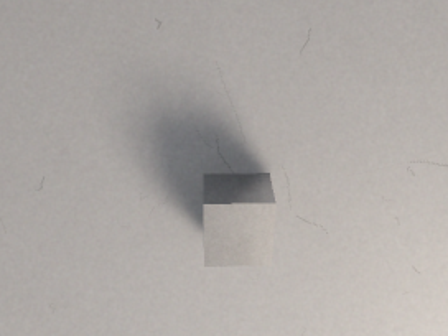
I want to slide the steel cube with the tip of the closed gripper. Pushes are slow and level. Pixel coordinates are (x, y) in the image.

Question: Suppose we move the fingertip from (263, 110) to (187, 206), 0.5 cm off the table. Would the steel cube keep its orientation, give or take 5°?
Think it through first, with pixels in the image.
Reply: In the image, it goes mostly down.
The center of mass is at (237, 219). Projected to the push's height, it's at (236, 210).
The push's line passes left of the center of mass.
Pushing down, left of the center of mass, turns it counterclockwise.
Answer: No
